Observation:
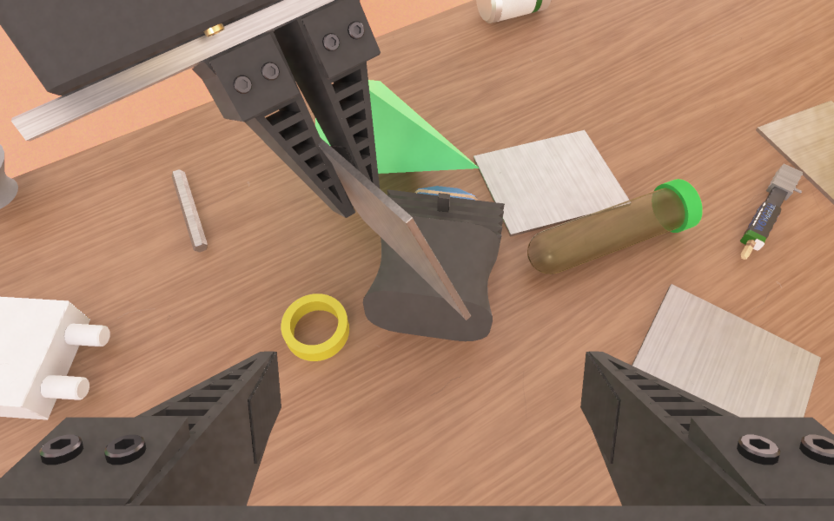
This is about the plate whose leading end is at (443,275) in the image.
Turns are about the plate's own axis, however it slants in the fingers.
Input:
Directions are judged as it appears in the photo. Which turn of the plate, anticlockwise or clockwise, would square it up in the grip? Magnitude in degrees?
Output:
13 degrees clockwise
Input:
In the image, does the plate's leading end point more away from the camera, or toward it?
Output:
Toward
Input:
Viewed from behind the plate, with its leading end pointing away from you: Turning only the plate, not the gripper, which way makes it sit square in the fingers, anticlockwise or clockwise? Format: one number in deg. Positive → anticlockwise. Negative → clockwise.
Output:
13
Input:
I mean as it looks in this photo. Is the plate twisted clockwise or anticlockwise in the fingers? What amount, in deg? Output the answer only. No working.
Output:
13 degrees anticlockwise
